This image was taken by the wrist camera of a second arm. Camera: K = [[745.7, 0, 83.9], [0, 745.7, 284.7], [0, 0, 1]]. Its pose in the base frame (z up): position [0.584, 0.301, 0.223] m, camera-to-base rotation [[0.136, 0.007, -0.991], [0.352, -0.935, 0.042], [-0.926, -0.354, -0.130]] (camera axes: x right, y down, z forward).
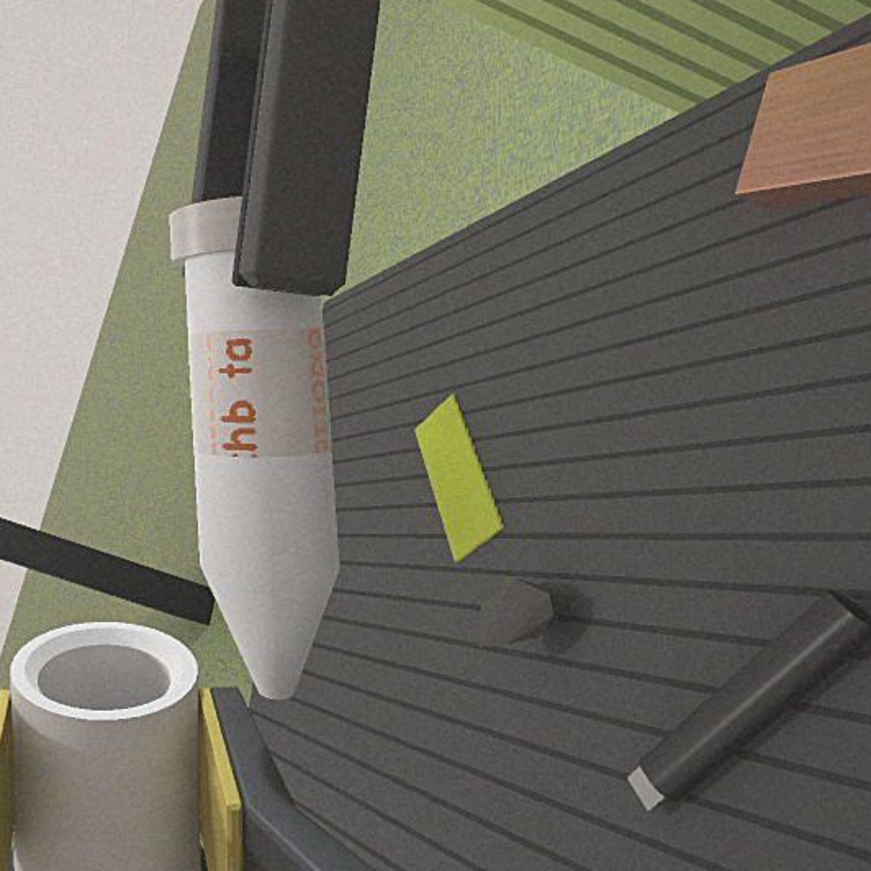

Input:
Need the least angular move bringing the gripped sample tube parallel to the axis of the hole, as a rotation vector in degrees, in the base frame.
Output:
[0, 2, -6]
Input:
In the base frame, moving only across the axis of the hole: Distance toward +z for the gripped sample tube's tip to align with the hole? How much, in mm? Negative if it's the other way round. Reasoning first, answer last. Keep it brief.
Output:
Move to the right ≈ -24.6 mm, along [0.26, 0.36, -0.90]
Move further from the camera ≈ 10.4 mm, along [-0.97, 0.10, -0.24]
z: -24.6 × -0.9 + 10.4 × -0.24 = 19.6 mm
Answer: 19.6
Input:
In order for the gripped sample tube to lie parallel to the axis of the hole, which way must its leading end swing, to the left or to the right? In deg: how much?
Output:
Left, 2°
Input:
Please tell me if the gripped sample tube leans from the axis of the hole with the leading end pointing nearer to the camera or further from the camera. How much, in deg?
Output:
Nearer, 6°
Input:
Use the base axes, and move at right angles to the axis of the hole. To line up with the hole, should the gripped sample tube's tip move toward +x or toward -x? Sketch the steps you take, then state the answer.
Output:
Move to the right ≈ -24.6 mm, along [0.26, 0.36, -0.90]
Move further from the camera ≈ 10.4 mm, along [-0.97, 0.10, -0.24]
x: -24.6 × 0.26 + 10.4 × -0.97 = -16.5 mm
Answer: -x
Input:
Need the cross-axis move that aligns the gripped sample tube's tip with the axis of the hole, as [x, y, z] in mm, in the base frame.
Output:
[-16.4, -7.8, 19.6]
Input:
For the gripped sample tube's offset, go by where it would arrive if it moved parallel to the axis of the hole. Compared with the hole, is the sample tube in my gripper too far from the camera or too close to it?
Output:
It's too close to the camera.
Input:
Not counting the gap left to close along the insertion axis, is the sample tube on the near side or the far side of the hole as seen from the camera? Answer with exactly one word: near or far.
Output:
near
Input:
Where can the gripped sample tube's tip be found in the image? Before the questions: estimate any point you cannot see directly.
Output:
(275, 691)
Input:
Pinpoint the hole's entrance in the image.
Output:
(103, 664)
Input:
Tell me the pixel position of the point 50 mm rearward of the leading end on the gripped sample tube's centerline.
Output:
(254, 323)
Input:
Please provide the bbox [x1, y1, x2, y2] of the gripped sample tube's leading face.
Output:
[258, 684, 293, 699]
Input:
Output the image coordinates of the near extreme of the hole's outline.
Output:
(96, 702)
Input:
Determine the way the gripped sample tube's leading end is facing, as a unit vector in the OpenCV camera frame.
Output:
[0.04, 0.99, -0.10]
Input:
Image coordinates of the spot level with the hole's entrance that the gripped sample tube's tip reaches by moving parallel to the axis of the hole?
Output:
(276, 712)
